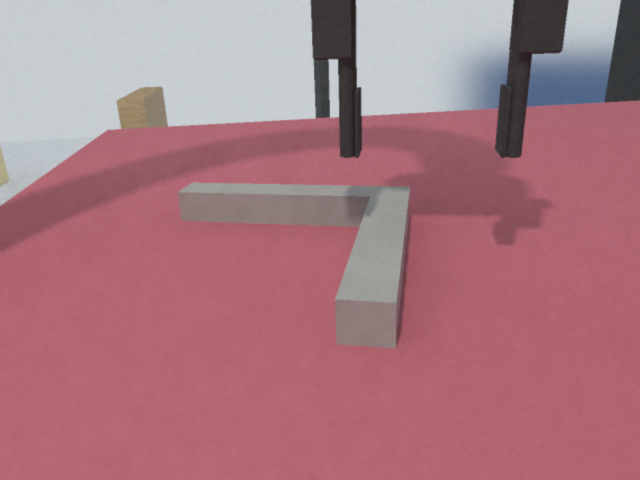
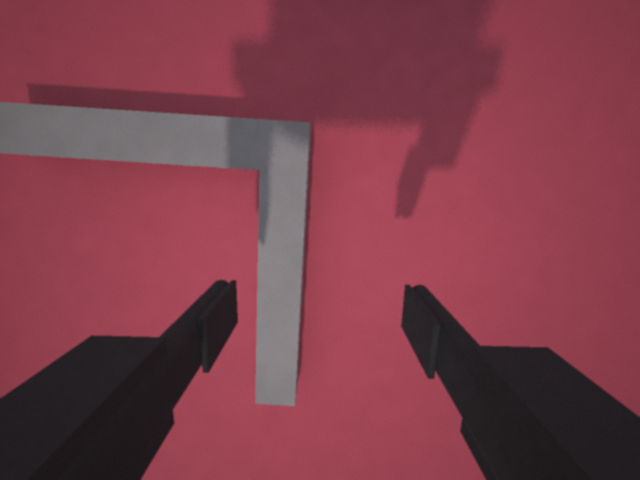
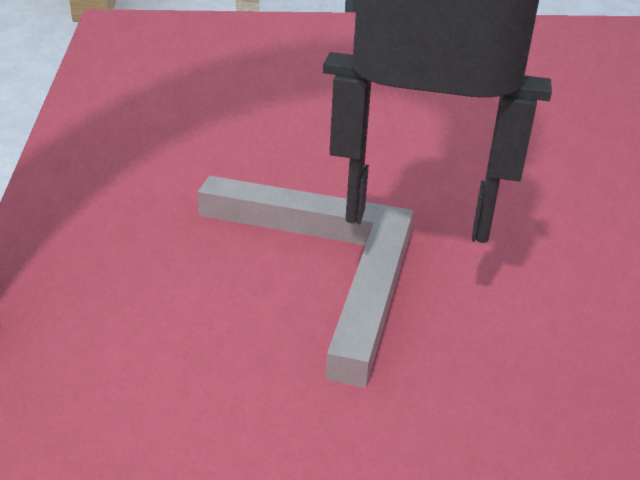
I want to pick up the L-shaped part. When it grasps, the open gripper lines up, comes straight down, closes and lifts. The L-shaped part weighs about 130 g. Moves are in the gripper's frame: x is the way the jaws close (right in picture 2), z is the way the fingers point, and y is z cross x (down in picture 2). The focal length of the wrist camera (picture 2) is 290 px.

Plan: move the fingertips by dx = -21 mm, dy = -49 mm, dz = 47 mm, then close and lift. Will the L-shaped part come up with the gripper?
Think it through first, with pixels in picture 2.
Open fingertips: [220, 178] and [347, 181]
Their height above the table: 13 mm
Way in: a finger hits the L-shaped part at [214, 167].
Answer: No

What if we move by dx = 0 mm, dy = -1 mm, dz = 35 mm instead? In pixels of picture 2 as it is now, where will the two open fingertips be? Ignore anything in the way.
[256, 270] and [385, 274]

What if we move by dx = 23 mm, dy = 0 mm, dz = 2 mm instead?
[294, 300] and [457, 305]

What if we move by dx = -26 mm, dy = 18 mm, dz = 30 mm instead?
[207, 308] and [335, 311]
